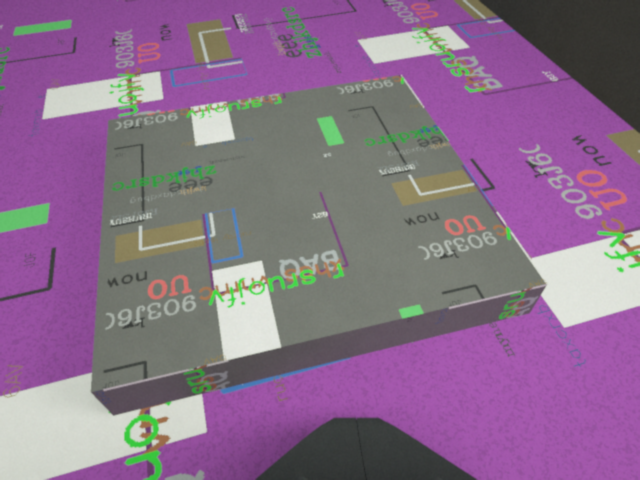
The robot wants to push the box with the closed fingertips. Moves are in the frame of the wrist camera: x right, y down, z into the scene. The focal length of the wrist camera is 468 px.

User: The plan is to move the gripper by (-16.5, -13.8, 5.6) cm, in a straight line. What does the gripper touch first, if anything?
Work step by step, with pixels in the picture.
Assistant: Path of the gripper's tip: (356, 421) to (2, 88)
Height above the table: 1.3 cm to 6.3 cm
After 3.6 cm, a finger hits the box at (265, 350).
Answer: The box
